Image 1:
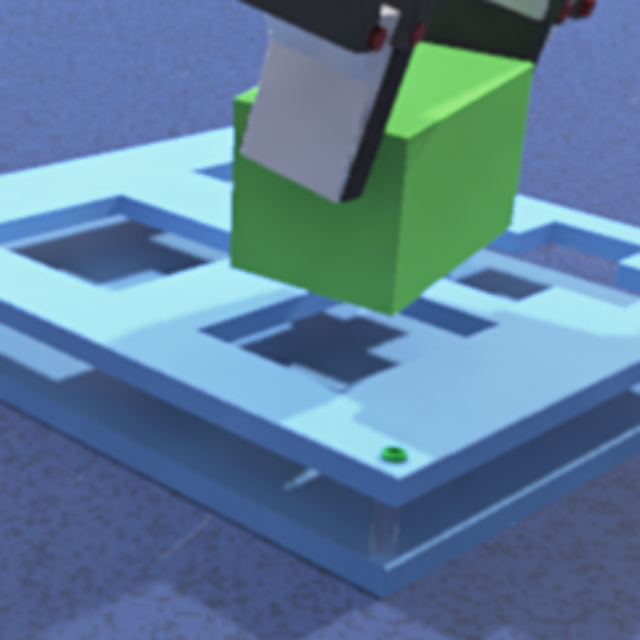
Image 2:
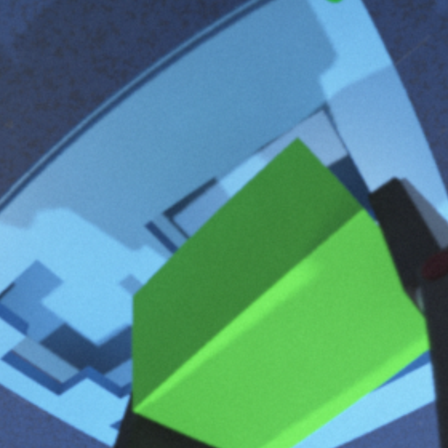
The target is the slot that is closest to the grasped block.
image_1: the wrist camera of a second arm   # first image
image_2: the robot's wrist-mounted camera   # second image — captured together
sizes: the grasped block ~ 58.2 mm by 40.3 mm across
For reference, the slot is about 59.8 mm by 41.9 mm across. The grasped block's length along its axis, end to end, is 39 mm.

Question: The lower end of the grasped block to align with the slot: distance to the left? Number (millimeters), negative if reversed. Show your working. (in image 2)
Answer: Leading end at (262,264), slot at (269,218)
Gap along the axis ≈ 18.5 mm
Pushed straight in, it lands at (253,226)
Its miss has a component of 16.9 px to the left
Scale that way ≈ 3.41 px/mm
Offset = 16.9 / 3.41 = 5.0 mm
Final answer: -5.0
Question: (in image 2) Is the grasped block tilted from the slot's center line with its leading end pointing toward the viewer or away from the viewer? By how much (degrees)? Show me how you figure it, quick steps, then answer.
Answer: If it were straight, the grasped block would be seen about 39° from end-on
It's seen about 35° from end-on
Its rear end leans 39 - 35 = 4° toward the viewer, so its leading end points away from the viewer
Final answer: 4° away
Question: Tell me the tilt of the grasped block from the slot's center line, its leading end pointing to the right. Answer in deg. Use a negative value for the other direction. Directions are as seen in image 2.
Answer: -5
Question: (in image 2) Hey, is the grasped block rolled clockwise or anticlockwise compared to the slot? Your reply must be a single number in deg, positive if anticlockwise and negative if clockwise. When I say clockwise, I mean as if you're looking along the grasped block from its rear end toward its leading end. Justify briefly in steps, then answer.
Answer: Across its leading end, its midline runs from (188,331) to (346,190)
Matched to the slot, that would run from (177,323) to (355,203)
So it's rolled about 9° anticlockwise
Final answer: +9
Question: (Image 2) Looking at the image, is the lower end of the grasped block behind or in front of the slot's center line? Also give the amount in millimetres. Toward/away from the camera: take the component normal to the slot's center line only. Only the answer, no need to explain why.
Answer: 1.2 mm behind
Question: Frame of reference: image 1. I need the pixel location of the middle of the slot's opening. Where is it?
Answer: (350,326)
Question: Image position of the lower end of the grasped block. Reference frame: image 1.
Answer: (374,246)
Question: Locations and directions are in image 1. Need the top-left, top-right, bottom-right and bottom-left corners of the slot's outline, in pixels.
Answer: (194,329), (359,275), (501,324), (339,390)
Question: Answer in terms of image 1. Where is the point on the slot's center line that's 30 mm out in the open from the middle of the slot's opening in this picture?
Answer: (364,201)
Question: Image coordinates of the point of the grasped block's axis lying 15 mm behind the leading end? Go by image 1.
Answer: (379,184)
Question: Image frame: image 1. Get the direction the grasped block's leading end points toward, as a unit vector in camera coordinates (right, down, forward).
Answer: [0.01, 0.87, 0.50]
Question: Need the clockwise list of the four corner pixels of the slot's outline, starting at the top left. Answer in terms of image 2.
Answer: (143,225), (324,108), (384,217), (226,307)
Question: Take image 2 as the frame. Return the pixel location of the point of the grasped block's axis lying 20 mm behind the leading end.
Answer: (280,311)
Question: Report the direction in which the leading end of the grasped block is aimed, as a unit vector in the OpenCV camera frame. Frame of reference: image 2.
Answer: [-0.25, -0.63, 0.73]
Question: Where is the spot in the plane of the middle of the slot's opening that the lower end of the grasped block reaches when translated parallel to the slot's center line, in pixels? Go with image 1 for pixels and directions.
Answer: (366,322)
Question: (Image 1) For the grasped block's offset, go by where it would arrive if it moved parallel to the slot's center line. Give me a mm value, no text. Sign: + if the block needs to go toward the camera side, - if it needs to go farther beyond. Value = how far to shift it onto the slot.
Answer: 3.8
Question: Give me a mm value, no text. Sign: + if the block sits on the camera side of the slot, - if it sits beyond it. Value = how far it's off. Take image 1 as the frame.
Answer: -3.8
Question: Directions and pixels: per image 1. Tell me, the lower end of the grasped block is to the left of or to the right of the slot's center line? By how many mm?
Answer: 3.4 mm right
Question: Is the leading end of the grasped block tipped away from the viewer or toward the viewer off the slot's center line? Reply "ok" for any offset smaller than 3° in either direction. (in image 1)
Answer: Away
